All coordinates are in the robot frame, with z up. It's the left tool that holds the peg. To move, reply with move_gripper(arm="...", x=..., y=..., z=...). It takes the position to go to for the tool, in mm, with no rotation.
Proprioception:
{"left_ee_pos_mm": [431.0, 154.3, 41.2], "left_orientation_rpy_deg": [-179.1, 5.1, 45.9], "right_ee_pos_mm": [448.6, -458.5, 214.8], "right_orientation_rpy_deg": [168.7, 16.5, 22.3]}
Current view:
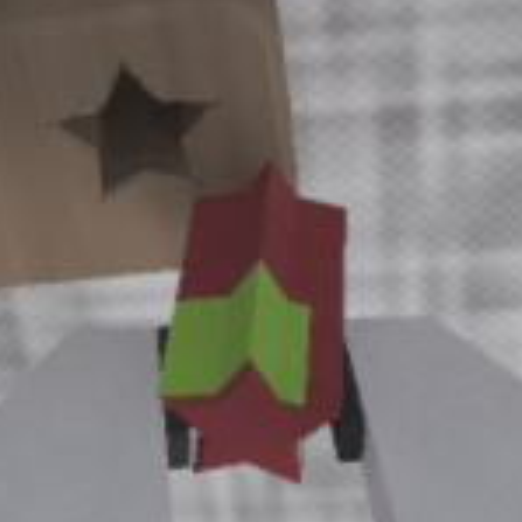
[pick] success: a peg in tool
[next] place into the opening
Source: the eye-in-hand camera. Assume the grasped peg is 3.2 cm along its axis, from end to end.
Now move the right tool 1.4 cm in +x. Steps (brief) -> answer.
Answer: Now at [448.6, -458.5, 214.8]
Move by [14.0, 0.0, 0.0]
x: 448.6 + 14.0 = 462.6
y: -458.5 + 0.0 = -458.5
z: 214.8 + 0.0 = 214.8
So: move_gripper(arm="right", x=462.6, y=-458.5, z=214.8)
